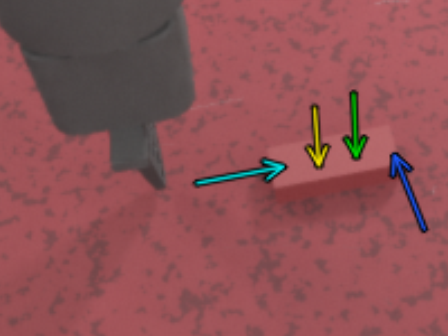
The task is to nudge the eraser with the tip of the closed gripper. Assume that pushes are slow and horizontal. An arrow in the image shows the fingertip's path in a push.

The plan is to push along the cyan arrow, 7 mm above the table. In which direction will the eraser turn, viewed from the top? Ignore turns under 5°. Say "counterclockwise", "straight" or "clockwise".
straight
